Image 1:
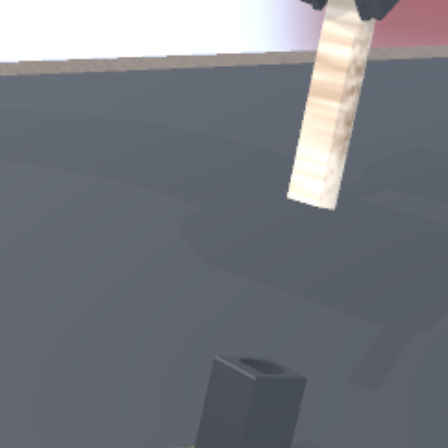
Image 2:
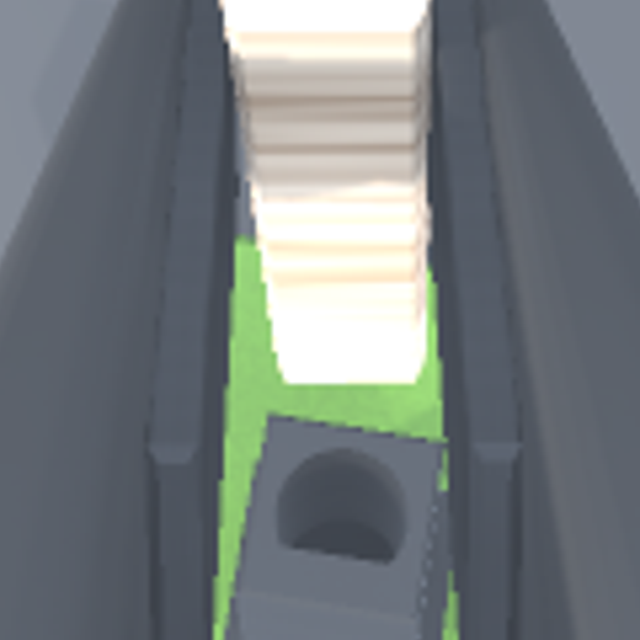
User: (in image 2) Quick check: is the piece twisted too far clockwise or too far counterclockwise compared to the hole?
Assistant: counterclockwise
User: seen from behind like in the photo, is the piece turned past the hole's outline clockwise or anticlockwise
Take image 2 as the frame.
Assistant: anticlockwise
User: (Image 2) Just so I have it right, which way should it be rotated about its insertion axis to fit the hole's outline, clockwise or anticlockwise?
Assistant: Clockwise
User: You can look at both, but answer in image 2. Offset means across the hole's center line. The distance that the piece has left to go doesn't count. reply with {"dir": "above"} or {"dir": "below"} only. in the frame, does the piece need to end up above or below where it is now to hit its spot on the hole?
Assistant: {"dir": "below"}
